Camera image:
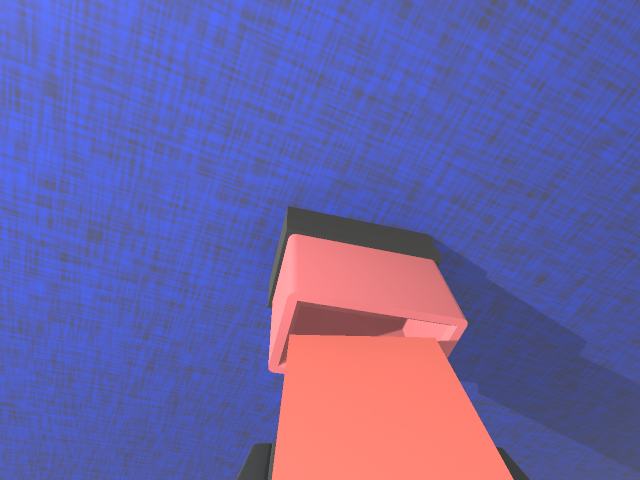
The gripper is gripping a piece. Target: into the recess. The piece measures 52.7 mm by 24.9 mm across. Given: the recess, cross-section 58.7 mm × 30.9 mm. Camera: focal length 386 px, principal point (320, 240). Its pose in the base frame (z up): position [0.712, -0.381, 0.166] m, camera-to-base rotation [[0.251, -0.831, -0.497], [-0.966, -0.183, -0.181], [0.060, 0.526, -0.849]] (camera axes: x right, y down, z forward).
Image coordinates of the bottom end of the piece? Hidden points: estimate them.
(360, 364)

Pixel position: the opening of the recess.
(365, 346)

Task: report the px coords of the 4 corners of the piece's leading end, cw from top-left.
(291, 335), (432, 338), (425, 392), (291, 390)

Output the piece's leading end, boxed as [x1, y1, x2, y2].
[291, 335, 432, 392]

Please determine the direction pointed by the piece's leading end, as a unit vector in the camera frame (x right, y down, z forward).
[-0.01, -0.29, 0.96]

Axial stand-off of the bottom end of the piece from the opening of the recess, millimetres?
8.2 mm

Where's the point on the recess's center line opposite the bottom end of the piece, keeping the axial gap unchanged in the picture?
(369, 363)

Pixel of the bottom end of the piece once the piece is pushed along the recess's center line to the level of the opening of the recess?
(357, 347)

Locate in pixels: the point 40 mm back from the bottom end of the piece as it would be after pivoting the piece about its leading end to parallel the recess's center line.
(381, 477)

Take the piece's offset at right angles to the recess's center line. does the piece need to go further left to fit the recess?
no

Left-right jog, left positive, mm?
-3.4 mm

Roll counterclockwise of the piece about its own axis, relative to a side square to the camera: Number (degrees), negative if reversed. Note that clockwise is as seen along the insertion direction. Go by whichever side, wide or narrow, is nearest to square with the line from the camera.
-12

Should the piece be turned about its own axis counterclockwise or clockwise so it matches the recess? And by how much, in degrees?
clockwise, 12 degrees

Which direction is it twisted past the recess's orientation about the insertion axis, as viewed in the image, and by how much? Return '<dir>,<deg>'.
counterclockwise,12

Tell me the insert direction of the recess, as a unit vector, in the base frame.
[0.00, 0.00, -1.00]

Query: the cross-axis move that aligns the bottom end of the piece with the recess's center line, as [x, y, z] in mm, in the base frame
[1.2, -3.2, 0.0]

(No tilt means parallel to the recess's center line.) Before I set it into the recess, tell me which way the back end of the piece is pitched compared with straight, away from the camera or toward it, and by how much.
Toward the camera by 15°

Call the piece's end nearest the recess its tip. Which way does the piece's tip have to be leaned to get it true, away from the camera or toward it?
Toward

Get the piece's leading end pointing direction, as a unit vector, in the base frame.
[-0.23, -0.11, -0.97]

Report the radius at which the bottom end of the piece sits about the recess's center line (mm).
3.4 mm
